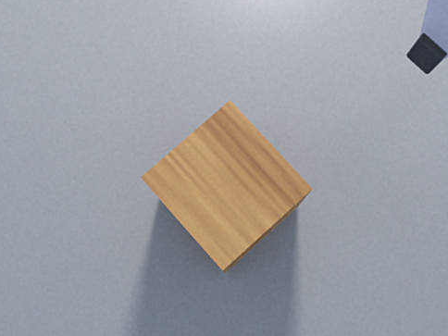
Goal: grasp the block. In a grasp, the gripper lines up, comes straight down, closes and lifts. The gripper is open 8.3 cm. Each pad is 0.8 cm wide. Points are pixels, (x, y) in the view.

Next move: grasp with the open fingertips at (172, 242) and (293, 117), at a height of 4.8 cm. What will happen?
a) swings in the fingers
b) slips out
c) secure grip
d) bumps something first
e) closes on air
c
